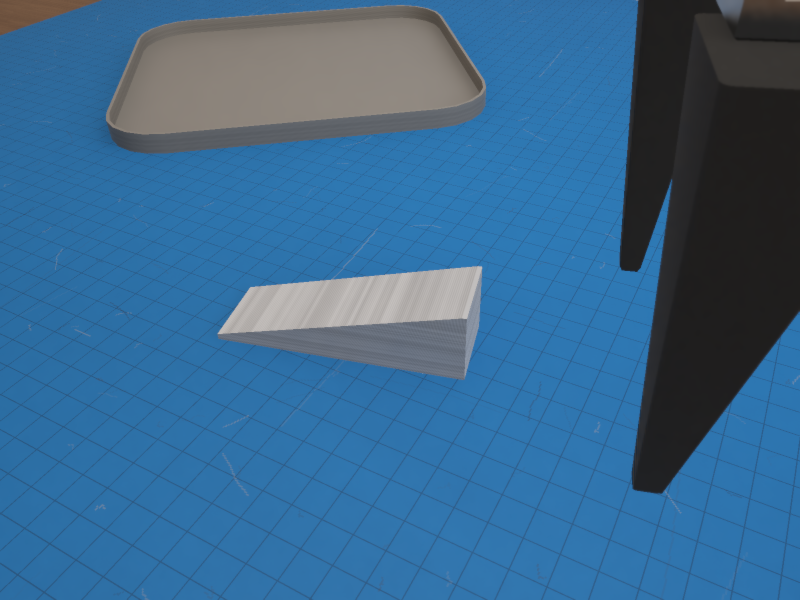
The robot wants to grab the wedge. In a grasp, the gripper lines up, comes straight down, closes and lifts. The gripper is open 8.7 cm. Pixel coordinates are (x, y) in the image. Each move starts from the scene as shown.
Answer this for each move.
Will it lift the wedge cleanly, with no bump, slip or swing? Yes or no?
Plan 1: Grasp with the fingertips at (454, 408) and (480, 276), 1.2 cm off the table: Yes
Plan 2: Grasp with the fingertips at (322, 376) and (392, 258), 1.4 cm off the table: Yes
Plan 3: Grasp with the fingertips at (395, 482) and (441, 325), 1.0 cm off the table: No
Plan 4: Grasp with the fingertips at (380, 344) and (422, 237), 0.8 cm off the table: No
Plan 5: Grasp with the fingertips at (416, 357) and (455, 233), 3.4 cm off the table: No
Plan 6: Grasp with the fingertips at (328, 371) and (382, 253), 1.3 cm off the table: Yes
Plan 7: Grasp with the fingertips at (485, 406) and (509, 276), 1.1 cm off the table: No
